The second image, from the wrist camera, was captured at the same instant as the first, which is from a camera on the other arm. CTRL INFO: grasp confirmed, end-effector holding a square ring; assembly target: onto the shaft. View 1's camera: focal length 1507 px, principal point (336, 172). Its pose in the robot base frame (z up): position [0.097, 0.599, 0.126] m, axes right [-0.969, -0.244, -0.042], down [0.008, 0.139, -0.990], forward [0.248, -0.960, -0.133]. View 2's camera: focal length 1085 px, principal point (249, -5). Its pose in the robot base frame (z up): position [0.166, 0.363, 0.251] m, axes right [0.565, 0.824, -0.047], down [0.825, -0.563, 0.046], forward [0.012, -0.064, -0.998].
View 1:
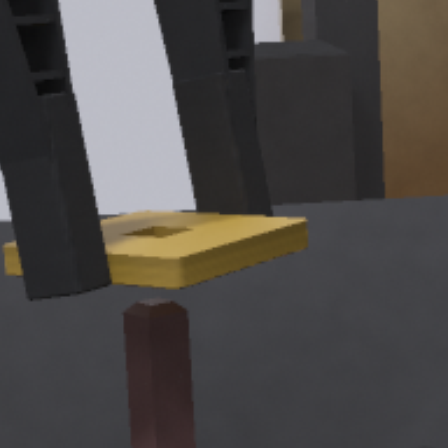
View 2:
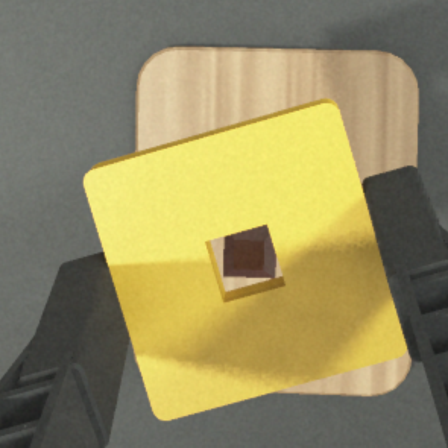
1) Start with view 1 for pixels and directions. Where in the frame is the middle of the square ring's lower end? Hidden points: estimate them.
(160, 260)

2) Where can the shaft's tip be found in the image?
(154, 301)

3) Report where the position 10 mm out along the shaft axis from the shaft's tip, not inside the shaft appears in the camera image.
(151, 251)

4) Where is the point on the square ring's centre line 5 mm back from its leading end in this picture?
(158, 235)

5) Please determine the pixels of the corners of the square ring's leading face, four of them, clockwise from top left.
(0, 274), (144, 236), (312, 246), (179, 290)

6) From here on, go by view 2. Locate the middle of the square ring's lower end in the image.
(246, 253)

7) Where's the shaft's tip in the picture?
(249, 255)

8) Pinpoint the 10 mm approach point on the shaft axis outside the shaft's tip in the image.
(246, 272)

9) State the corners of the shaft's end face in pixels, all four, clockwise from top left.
(234, 239), (264, 240), (263, 270), (233, 269)

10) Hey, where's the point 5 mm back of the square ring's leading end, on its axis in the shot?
(245, 262)

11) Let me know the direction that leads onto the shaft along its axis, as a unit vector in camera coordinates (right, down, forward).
[0.05, -0.05, 1.00]

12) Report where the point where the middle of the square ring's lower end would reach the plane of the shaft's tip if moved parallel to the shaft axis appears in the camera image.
(249, 239)

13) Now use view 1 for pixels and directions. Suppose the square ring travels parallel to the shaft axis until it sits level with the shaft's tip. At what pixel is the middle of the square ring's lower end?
(162, 303)

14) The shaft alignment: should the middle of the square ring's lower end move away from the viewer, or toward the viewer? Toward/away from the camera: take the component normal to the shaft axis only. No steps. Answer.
away

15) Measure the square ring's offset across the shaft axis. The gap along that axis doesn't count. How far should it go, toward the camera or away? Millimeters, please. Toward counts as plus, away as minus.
-2.3 mm

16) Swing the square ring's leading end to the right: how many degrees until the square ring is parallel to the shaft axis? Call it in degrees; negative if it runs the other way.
0

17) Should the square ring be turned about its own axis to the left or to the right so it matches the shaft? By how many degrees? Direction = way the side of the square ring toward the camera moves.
left, 17°

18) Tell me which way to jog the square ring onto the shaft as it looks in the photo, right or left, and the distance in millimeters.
Left, 1.5 millimeters
